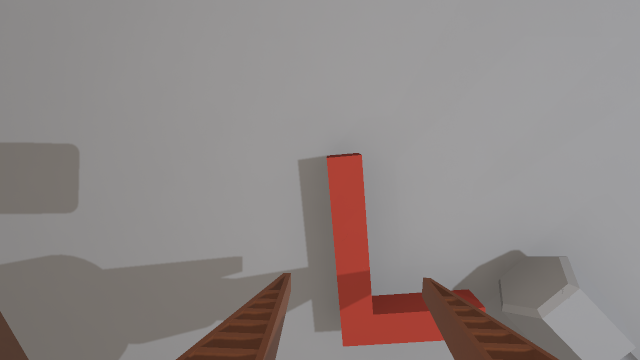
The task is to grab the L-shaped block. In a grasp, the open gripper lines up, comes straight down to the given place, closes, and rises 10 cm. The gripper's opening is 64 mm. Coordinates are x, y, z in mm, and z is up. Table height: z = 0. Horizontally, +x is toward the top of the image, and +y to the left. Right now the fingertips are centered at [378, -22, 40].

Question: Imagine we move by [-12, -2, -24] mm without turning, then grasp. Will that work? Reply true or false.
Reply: true

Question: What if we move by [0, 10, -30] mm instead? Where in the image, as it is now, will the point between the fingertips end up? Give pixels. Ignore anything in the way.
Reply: [334, 259]

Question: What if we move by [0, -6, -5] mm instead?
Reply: [367, 280]
